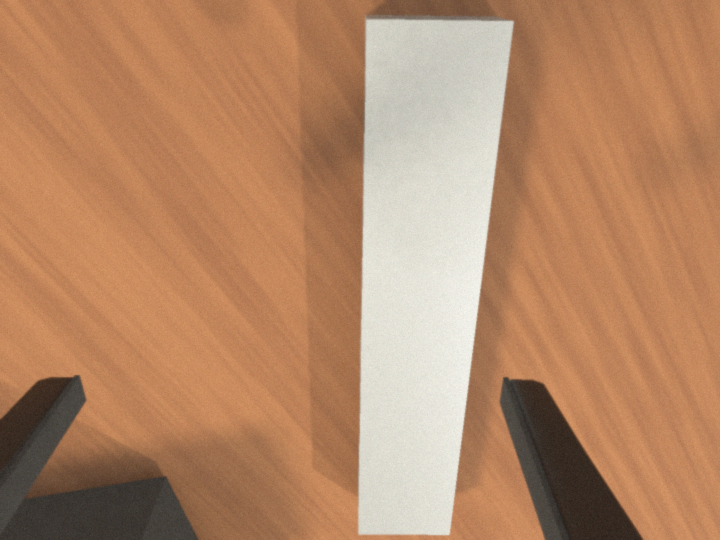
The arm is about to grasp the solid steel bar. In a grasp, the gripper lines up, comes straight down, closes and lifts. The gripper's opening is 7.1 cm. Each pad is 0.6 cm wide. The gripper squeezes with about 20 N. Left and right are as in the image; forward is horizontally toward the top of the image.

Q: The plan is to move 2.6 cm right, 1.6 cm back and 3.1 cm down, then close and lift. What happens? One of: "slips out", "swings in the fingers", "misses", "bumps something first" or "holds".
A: misses

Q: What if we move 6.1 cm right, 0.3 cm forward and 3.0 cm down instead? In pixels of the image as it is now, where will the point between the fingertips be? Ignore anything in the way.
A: (590, 287)

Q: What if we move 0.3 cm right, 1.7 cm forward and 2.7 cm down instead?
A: (318, 236)

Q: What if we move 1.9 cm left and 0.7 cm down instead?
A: (190, 365)
